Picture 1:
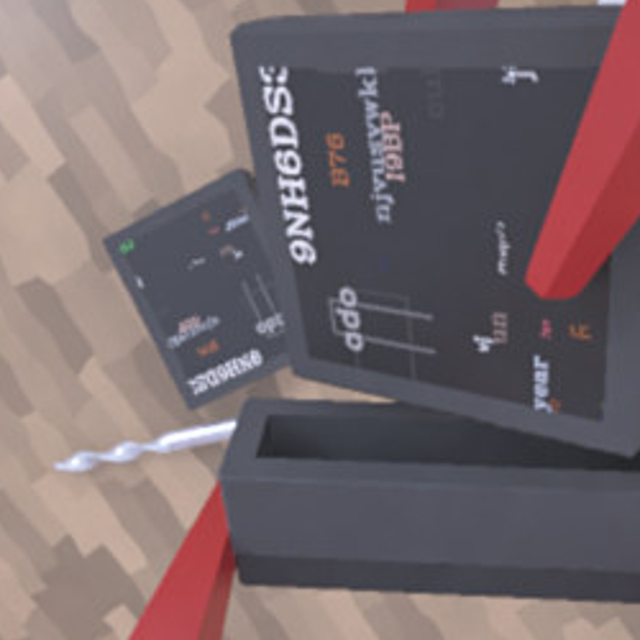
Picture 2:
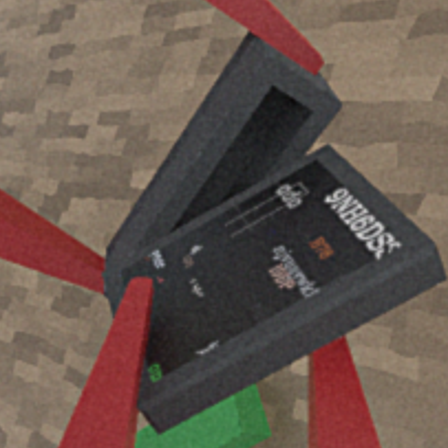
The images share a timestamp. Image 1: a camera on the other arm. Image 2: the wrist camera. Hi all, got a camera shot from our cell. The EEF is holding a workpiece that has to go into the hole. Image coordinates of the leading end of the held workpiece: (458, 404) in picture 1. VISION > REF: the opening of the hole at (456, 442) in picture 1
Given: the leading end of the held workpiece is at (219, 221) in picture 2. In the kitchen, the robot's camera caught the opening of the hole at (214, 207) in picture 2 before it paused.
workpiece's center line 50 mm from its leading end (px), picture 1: (434, 32)
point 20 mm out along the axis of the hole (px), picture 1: (461, 330)
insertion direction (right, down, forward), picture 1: [0.01, 0.73, 0.68]
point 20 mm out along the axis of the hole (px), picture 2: (223, 247)
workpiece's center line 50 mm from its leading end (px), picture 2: (289, 340)
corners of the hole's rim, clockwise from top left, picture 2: (272, 84), (313, 111), (166, 309), (128, 291)
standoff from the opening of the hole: 7.0 mm
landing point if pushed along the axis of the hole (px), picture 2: (216, 208)
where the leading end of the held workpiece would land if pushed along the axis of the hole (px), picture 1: (457, 440)
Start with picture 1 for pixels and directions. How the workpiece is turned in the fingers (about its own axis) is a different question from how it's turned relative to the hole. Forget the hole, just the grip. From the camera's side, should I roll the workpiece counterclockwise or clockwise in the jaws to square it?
clockwise
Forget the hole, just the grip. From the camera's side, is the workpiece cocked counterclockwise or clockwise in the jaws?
counterclockwise
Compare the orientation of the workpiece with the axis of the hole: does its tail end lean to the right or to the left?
left
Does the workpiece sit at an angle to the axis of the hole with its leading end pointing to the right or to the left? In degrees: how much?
right, 5 degrees
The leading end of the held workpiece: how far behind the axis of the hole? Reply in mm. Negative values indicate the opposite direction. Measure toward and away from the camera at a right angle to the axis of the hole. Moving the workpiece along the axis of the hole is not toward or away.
+0.5
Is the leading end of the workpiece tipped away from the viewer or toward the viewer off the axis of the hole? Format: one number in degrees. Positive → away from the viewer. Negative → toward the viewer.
-7
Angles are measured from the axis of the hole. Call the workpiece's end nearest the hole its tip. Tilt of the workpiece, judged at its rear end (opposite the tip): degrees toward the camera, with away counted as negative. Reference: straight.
-7°
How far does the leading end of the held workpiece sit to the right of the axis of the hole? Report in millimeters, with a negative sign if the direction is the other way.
+0.1
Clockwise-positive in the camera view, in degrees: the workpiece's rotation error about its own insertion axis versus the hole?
30°
